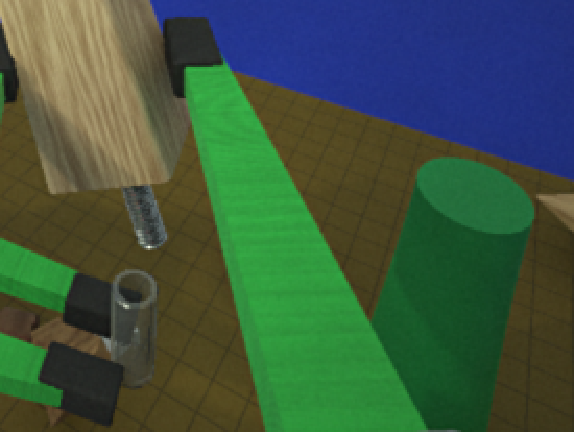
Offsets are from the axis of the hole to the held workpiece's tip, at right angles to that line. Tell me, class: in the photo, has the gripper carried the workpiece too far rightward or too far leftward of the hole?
It has carried it too far rightward.
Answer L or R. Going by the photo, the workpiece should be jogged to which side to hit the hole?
L
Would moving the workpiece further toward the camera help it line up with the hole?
Yes
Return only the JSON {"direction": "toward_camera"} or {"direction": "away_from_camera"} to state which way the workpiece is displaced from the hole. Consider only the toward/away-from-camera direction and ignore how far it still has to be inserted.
{"direction": "away_from_camera"}
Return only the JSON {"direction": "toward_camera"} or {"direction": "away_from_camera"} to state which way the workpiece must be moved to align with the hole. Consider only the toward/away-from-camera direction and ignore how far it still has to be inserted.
{"direction": "toward_camera"}
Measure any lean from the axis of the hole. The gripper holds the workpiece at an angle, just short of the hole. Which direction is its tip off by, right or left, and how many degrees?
Right, 19 degrees
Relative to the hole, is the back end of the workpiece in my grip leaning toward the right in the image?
No
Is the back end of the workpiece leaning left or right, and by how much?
Left, 19°
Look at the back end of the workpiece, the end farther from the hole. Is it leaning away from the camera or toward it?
Away
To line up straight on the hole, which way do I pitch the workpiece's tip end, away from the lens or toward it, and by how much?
Away from the lens, 10°
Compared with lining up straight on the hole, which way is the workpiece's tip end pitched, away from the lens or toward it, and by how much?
Toward the lens, 10°
